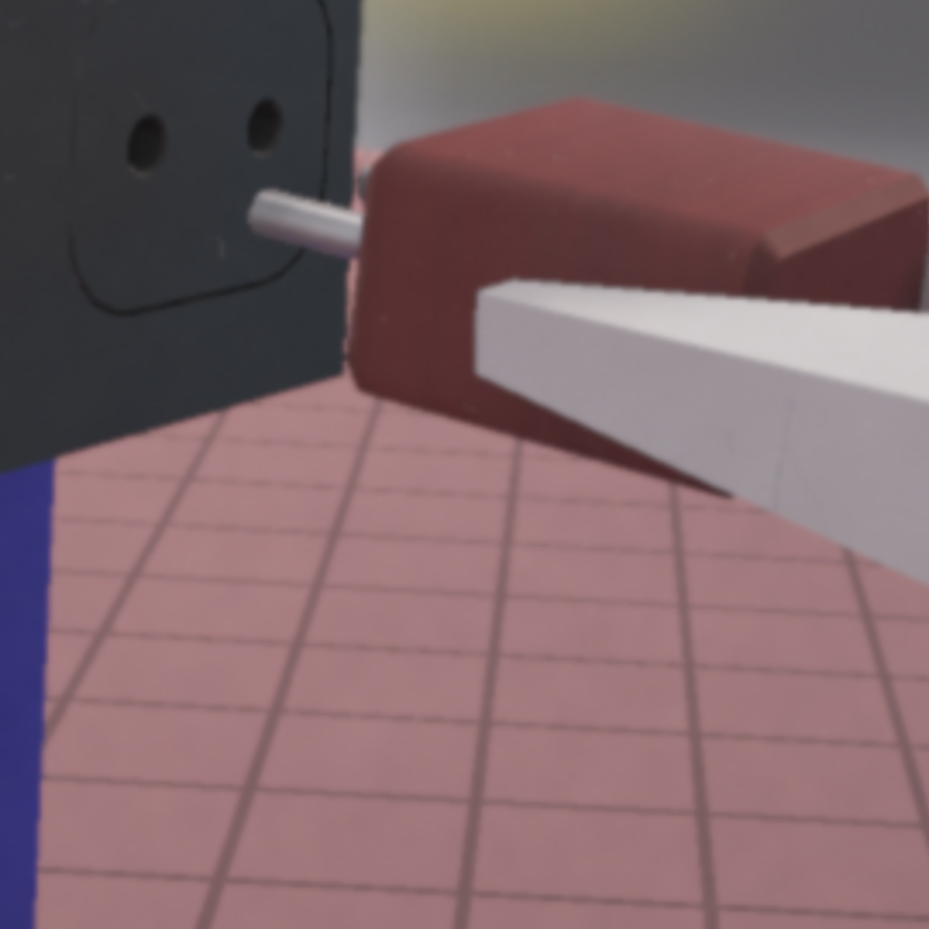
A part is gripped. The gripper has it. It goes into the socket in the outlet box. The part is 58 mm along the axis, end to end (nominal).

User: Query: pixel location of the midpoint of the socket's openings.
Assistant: (208,136)

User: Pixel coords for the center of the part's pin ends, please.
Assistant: (313,196)

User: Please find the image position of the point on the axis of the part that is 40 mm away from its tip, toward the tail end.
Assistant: (673,287)

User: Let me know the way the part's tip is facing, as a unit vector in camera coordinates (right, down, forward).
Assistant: [-0.88, -0.17, 0.44]

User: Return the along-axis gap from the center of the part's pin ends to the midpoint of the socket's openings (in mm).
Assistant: 12.2 mm

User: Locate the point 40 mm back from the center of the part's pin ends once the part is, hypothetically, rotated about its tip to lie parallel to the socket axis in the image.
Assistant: (666,253)

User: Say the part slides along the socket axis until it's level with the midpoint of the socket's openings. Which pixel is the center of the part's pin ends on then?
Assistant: (216,180)

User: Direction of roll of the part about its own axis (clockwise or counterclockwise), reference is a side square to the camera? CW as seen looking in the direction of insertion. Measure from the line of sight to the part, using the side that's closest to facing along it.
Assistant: counterclockwise

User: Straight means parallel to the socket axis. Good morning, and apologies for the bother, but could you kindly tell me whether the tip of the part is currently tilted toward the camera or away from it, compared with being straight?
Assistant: Toward

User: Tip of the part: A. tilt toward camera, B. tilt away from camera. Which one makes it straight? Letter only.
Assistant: B

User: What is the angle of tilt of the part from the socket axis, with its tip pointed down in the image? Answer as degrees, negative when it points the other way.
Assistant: -4

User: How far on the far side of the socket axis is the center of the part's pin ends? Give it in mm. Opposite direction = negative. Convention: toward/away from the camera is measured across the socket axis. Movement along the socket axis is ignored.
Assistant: 2.5

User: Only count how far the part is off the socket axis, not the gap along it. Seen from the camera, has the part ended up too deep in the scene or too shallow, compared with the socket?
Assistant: Too deep

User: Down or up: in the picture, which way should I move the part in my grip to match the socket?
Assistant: up

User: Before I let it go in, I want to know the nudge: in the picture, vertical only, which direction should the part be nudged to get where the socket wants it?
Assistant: Up

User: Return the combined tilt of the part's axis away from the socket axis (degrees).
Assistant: 6°
